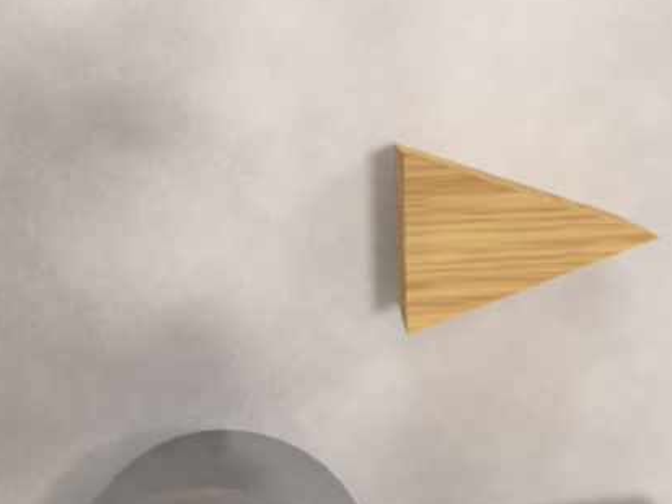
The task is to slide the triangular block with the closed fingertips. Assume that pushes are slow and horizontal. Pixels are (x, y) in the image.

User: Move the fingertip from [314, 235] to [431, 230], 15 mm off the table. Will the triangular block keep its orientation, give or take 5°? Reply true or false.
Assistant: true

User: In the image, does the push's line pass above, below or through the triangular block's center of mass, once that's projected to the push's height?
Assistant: Through it

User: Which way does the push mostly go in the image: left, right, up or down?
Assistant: right
